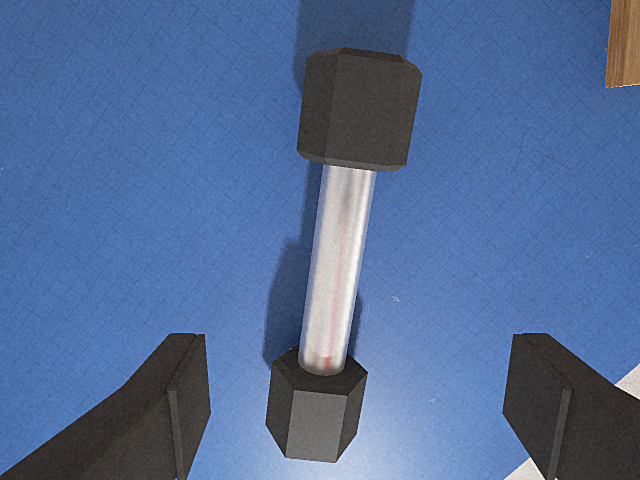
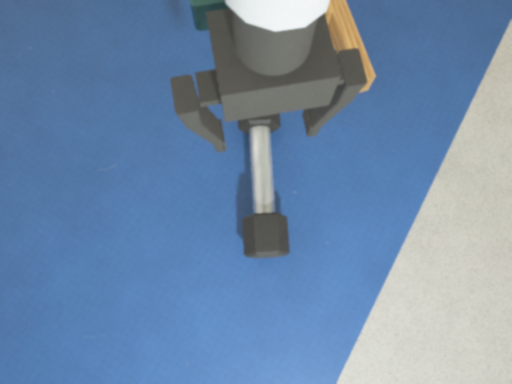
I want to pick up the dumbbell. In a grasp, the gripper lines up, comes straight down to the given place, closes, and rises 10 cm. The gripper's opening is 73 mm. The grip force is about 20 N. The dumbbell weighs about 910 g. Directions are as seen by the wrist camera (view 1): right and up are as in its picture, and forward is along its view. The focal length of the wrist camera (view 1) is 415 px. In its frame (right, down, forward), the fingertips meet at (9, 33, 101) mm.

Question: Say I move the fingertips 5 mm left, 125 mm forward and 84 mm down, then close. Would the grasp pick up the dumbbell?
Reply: No.

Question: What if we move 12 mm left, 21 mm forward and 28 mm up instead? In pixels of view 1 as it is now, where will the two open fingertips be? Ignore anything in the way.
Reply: (186, 257) and (433, 257)

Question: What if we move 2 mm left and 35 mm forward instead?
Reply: (229, 340) and (451, 340)

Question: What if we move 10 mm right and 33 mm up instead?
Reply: (248, 239) and (547, 240)

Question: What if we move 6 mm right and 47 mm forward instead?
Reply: (261, 331) and (465, 331)

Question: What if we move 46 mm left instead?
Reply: (18, 374) and (317, 374)

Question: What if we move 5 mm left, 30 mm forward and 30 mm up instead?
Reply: (217, 249) and (446, 249)

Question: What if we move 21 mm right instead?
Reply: (294, 374) and (592, 374)
